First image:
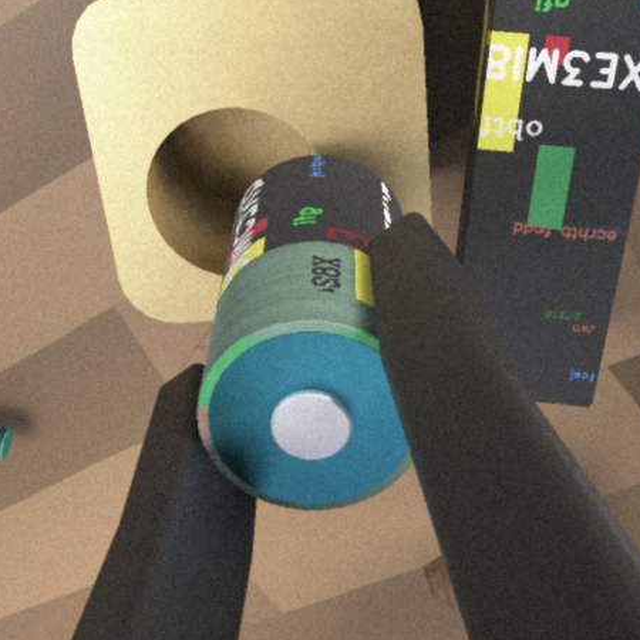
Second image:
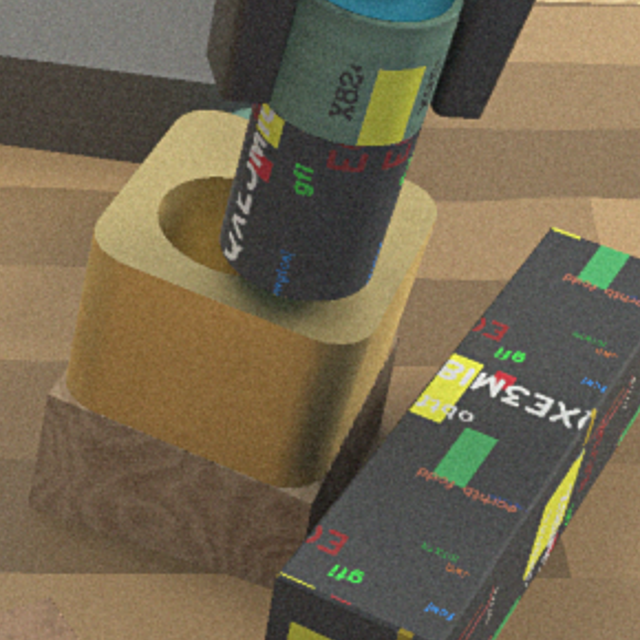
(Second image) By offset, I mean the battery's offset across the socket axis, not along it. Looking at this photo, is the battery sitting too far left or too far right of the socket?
It's sitting too far right.
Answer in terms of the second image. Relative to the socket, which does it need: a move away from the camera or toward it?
away
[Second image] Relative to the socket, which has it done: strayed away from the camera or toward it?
toward
